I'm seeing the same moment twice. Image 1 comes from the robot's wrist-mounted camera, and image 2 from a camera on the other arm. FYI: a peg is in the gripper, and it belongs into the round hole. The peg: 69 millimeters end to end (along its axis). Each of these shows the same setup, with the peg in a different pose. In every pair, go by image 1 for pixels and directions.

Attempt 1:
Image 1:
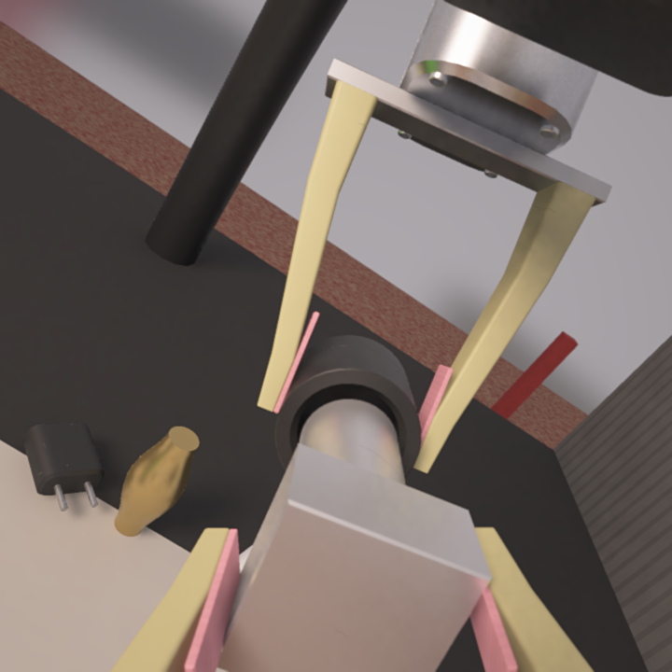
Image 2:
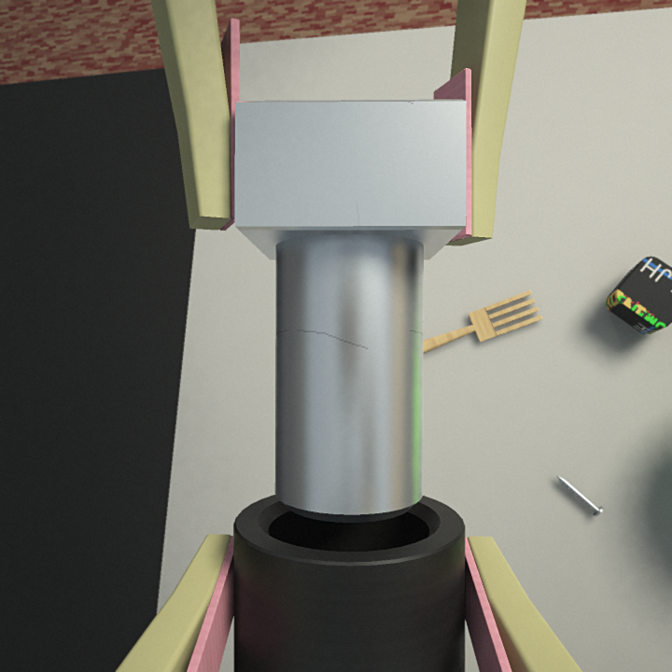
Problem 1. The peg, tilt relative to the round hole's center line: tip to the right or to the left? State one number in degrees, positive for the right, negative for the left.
0
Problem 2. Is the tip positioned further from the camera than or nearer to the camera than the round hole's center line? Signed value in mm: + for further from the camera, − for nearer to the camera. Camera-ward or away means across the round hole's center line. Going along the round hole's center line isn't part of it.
0
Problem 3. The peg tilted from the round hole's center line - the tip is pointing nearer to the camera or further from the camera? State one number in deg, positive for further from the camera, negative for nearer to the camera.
0
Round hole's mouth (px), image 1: (348, 438)
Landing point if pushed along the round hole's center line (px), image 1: (348, 437)

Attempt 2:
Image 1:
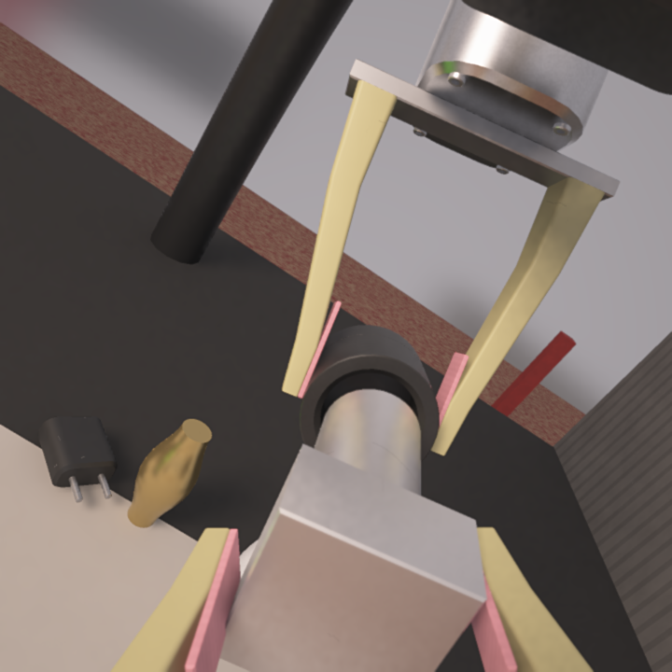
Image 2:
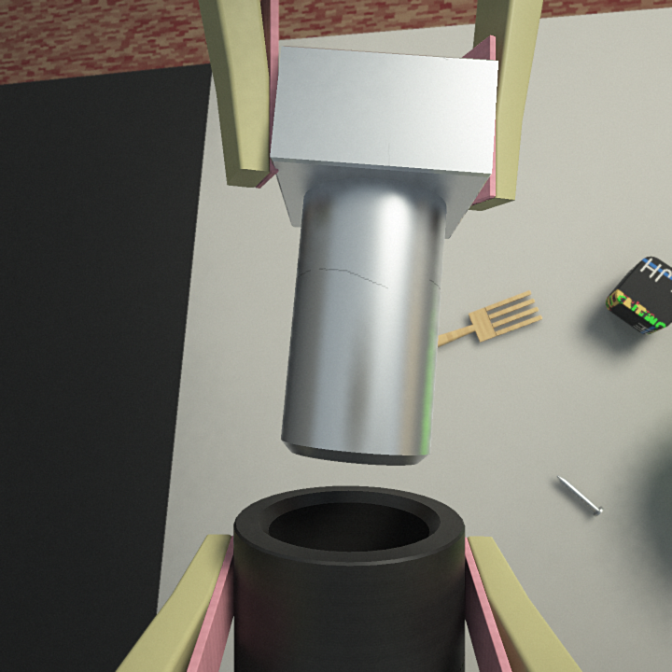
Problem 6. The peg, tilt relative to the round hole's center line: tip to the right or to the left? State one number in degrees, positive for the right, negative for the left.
7
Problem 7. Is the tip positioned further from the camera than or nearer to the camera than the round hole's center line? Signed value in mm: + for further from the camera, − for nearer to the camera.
-3
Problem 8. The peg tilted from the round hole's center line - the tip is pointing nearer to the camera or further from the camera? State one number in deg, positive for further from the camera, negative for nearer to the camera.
-4
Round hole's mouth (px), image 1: (369, 421)
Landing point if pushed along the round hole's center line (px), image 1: (369, 413)

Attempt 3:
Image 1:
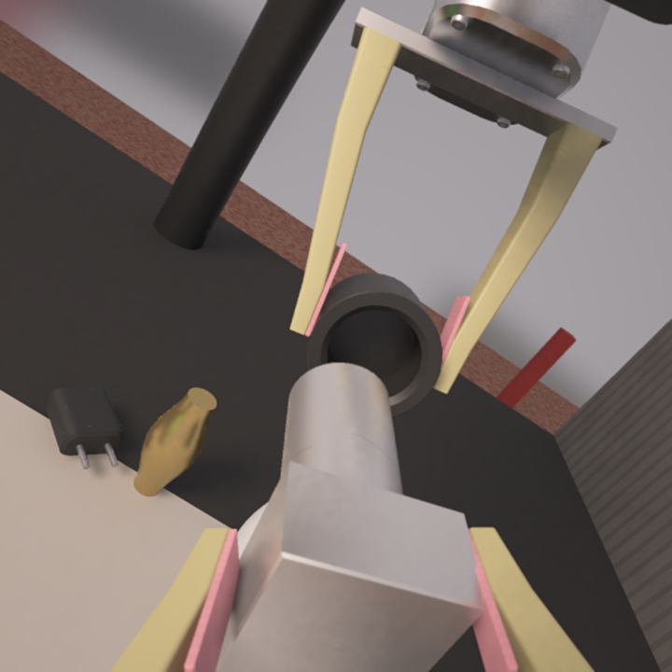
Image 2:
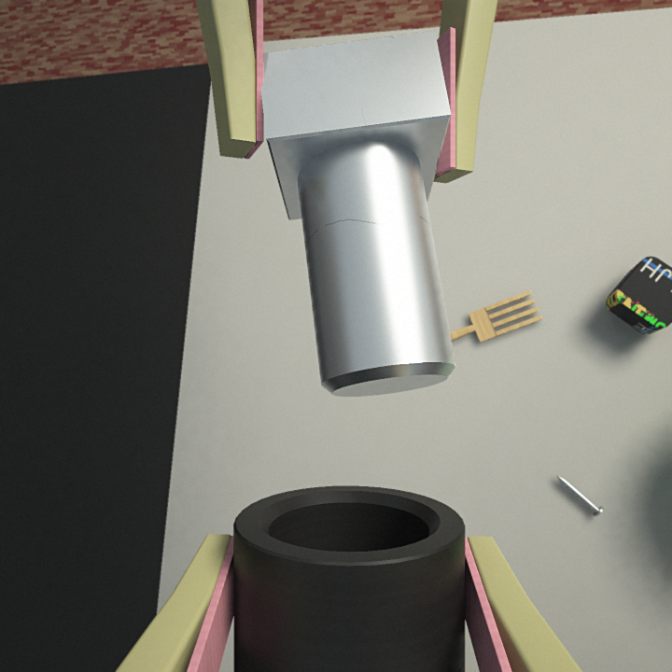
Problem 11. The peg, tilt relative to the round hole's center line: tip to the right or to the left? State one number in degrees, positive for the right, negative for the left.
0
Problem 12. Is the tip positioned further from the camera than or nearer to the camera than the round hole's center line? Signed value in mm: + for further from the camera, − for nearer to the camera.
4
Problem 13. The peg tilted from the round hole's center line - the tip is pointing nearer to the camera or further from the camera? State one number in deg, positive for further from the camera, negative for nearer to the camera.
-15
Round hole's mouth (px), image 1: (374, 358)
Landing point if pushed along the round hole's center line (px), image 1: (339, 372)

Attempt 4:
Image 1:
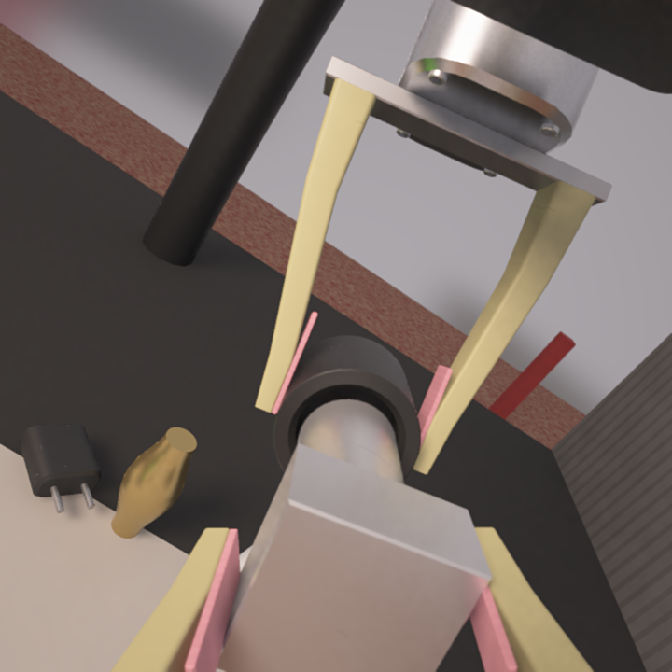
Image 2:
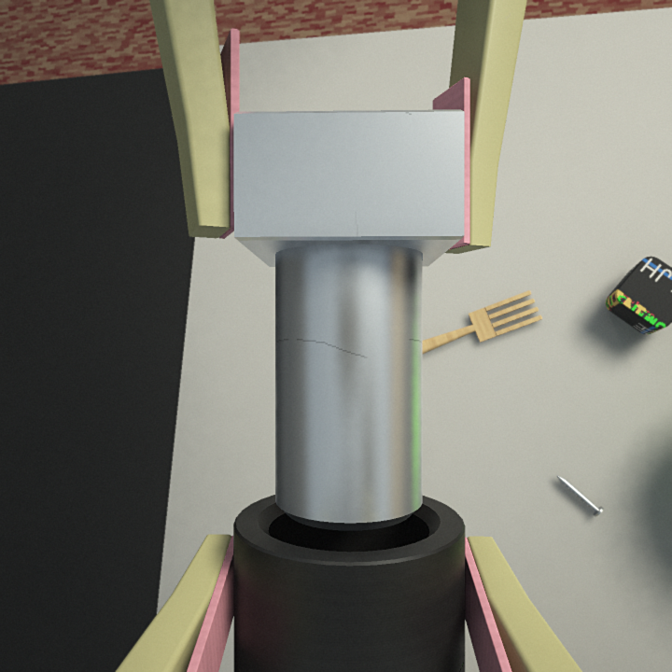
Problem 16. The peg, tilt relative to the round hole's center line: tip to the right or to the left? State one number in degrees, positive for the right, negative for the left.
0
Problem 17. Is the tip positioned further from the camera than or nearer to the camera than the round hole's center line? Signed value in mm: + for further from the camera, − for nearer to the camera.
0
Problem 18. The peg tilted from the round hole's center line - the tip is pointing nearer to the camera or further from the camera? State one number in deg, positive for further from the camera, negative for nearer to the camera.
0
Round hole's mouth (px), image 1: (346, 439)
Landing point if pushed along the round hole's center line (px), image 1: (346, 439)
